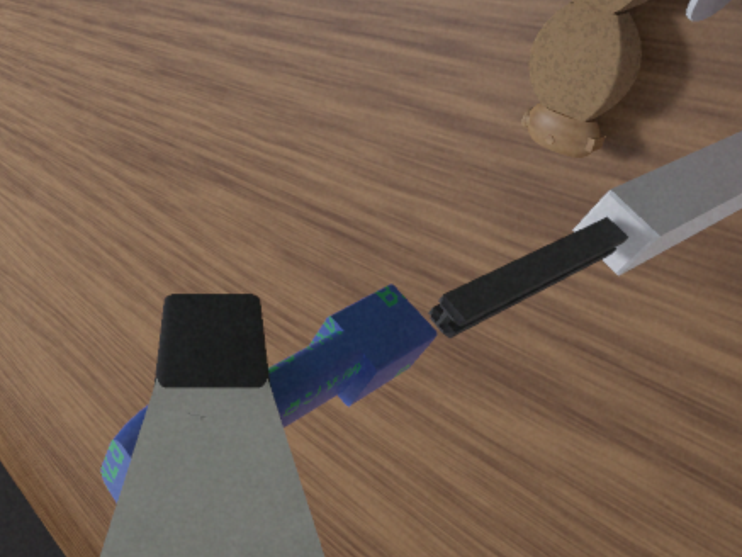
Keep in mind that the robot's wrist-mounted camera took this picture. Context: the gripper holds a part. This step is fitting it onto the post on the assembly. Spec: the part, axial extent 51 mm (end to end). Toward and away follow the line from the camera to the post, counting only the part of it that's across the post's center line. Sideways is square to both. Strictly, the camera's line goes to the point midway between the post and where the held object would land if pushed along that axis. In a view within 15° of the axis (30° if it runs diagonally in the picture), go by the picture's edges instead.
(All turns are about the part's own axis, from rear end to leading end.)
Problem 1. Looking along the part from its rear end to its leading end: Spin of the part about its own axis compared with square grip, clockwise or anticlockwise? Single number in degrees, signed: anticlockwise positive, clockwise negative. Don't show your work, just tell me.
-28
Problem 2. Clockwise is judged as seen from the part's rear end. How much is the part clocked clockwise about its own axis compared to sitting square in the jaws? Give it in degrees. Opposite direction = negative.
28
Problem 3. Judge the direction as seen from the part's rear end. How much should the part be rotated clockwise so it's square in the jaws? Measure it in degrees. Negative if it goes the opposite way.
-28
